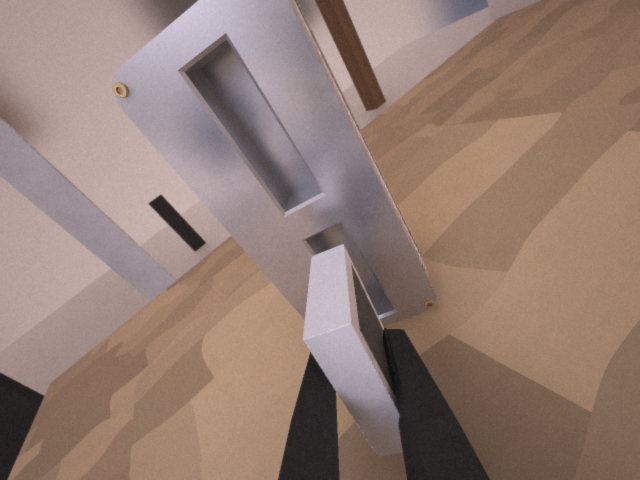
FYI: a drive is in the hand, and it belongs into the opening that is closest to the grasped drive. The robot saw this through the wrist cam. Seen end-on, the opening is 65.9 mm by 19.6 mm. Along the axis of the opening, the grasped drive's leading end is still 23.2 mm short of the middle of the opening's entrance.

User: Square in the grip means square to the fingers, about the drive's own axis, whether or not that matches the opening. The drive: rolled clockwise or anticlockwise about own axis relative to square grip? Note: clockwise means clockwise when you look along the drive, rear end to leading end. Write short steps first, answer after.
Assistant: Across its leading end, its midline runs from (340, 309) to (370, 298)
Square in the fingers, that would run from (338, 303) to (371, 304)
So it's rolled about 24° anticlockwise
=> Anticlockwise

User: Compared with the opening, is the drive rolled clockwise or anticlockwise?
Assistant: Clockwise

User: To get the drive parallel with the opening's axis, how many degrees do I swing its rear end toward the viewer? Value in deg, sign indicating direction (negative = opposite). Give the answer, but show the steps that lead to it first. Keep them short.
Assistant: If it were straight, the drive would be seen about 45° from end-on
It's seen about 38° from end-on
Its rear end leans 45 - 38 = 7° toward the viewer, so its leading end points away from the viewer
=> -7

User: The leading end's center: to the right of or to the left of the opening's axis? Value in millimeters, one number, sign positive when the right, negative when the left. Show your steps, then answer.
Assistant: Leading end at (354, 303), opening at (353, 279)
Gap along the axis ≈ 23.2 mm
Pushed straight in, it lands at (351, 271)
Its miss has a component of 1.7 px to the left
Scale that way ≈ 1.91 px/mm
Offset = 1.7 / 1.91 = 0.9 mm
=> -0.9

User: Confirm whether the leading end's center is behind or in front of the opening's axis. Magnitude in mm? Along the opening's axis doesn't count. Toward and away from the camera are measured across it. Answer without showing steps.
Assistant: In front, 5.0 mm

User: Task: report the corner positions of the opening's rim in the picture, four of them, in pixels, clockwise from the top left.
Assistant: (305, 241), (340, 224), (395, 311), (364, 322)

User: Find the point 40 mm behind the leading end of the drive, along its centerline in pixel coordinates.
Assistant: (363, 376)

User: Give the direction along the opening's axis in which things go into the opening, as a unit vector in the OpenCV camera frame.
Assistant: [0.01, -0.55, 0.84]

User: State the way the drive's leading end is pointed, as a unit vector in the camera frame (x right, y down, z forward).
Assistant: [0.02, -0.44, 0.90]
